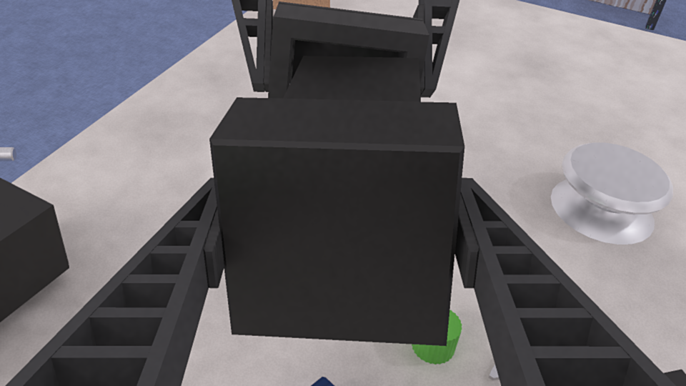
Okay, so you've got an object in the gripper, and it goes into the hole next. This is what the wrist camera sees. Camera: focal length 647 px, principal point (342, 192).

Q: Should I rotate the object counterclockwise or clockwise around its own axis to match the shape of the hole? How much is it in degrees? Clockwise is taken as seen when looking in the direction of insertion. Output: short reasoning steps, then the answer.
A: Across its tip, its midline runs from (309, 108) to (412, 111)
Matched to the hole, that would run from (309, 102) to (411, 117)
So it's rolled about 7° counterclockwise
Answer: 7° clockwise

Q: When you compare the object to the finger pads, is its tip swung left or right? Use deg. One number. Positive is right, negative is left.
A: 5

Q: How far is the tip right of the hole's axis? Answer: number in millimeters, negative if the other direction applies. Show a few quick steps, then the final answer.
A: Tip at (360, 109), hole at (342, 99)
Gap along the axis ≈ 9.6 mm
Pushed straight in, it lands at (359, 99)
Its miss has a component of 17.1 px right
Scale that way ≈ 2.79 px/mm
Offset = 17.1 / 2.79 = 6.1 mm
Answer: 6.1

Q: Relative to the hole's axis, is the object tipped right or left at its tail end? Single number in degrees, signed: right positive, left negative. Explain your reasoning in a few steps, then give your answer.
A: Tip at (360, 109)
50 mm back along its center line: (349, 175)
If it were straight, that would be at (364, 177)
The difference has a component of 15.6 px left
At about 3.6 px/mm, that's 15.6 / 3.6 = 4.3 mm
Its tail end leans asin(4.3 / 50) = 5° that way, so its tip points right
Answer: -5
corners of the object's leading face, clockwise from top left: (307, 58), (414, 60), (409, 158), (310, 155)
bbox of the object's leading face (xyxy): [307, 58, 414, 158]
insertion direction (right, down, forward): [0.00, -0.49, 0.87]
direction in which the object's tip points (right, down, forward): [0.09, -0.48, 0.88]
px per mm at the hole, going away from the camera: 2.6
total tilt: 5°
